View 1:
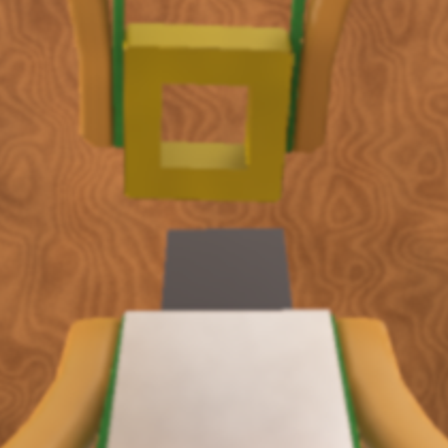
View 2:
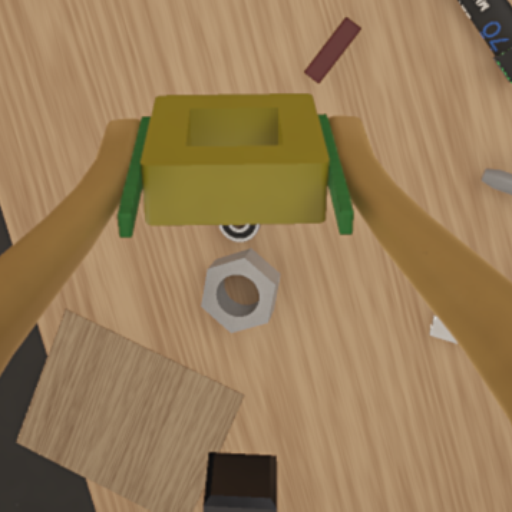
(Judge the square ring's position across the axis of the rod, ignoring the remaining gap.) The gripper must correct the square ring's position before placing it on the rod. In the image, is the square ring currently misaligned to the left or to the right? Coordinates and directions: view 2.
To the left
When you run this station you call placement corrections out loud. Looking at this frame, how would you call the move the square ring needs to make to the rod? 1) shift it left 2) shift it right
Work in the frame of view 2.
2
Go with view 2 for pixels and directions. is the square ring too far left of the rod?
yes
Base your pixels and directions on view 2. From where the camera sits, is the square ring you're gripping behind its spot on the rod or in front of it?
Behind
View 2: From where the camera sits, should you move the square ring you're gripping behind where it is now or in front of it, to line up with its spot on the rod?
In front
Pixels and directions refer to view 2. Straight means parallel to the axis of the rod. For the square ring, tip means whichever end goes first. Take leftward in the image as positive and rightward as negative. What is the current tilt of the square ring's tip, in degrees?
-2°
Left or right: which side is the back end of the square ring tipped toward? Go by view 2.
Left
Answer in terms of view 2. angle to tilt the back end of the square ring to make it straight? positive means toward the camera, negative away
-4°
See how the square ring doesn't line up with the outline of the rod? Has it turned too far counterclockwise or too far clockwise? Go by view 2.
counterclockwise
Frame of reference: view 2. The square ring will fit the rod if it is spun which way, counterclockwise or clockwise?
clockwise
